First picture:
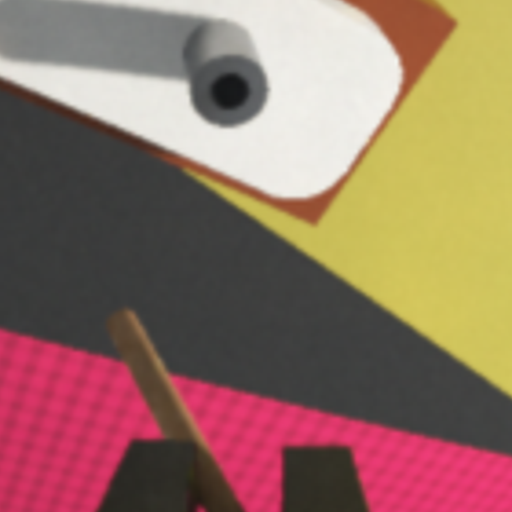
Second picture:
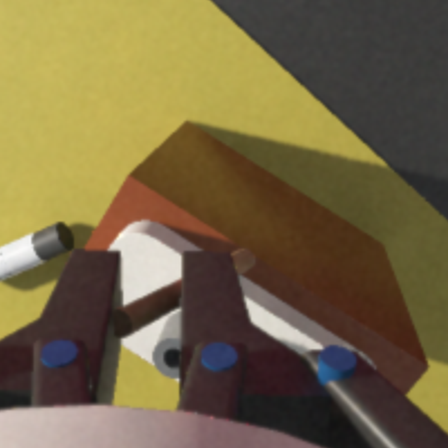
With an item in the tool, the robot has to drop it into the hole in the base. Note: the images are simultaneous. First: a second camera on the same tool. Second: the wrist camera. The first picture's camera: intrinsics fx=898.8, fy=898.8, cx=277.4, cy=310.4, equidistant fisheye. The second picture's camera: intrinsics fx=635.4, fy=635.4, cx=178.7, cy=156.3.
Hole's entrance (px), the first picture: (229, 91)
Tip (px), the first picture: (120, 321)
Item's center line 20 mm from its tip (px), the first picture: (172, 418)
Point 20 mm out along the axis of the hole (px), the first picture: (246, 158)
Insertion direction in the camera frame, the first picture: [-0.15, -0.61, 0.78]
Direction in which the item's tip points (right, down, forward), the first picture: [-0.46, -0.64, 0.62]
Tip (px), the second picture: (245, 259)
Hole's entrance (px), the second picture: (174, 358)
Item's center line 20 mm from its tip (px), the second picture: (204, 280)
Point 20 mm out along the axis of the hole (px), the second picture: (157, 405)
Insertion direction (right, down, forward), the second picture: [0.18, -0.21, 0.96]
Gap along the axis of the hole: 9 mm
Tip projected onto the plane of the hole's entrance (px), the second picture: (248, 244)
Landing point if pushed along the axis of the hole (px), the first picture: (119, 285)
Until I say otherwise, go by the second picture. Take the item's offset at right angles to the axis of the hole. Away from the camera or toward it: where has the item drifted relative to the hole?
Toward it
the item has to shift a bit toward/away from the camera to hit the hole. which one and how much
away, 35 mm
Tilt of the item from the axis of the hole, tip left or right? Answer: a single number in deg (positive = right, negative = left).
20
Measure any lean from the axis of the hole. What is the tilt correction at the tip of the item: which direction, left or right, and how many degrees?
Left, 20°
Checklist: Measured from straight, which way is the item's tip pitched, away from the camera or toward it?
The tip is pitched 2° away from the camera.
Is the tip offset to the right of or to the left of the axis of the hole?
Right
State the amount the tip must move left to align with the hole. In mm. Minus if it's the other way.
9
